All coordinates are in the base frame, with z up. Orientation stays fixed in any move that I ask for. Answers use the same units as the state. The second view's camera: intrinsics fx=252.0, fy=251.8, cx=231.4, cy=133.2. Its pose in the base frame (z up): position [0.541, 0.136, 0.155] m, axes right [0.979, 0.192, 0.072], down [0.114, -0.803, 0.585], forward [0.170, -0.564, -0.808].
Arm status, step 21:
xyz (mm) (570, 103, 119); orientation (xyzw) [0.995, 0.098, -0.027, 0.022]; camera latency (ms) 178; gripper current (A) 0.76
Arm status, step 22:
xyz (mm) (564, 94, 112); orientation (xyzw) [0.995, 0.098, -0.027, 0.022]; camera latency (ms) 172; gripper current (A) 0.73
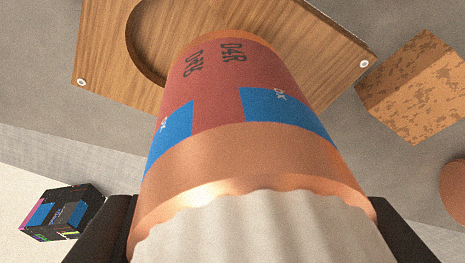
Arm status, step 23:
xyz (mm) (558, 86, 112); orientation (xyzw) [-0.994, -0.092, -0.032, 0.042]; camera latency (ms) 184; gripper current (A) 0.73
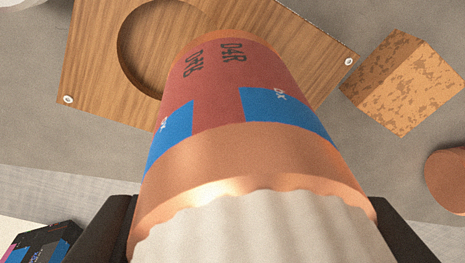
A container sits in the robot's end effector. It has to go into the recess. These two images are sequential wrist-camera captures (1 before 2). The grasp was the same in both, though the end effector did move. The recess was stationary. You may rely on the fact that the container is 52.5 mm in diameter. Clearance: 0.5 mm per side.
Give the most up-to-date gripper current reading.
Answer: 0.73 A
